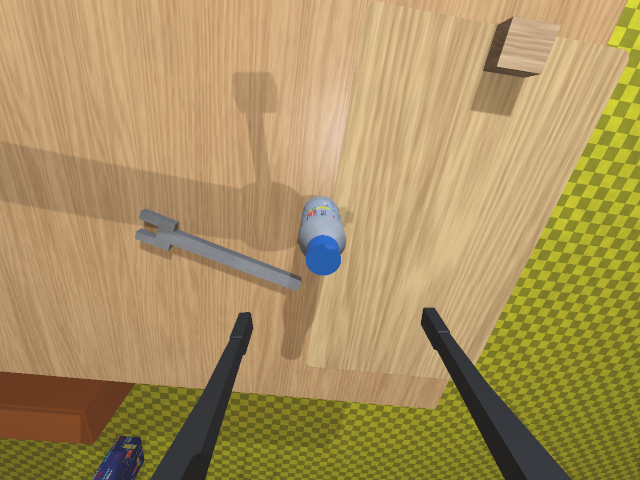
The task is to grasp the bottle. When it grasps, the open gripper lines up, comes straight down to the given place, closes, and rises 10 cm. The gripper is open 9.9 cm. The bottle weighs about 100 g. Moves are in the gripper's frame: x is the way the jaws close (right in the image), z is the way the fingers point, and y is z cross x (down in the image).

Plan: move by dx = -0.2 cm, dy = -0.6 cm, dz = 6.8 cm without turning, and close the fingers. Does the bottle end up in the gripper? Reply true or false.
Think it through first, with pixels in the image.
Open fingertips: (266, 258) and (389, 255)
Their height above the table: 11.1 cm
Way in: clear.
The fingers overlap it by 0.7 cm from their tips.
Width at the pads: 2.7 cm
Once gripped, the pads press on it head-on.
Weight: about 100 g
Center of mass: (321, 229), 0.0 cm horizontally from the middle of where it's gripped
The pads can hold that.
Answer: true
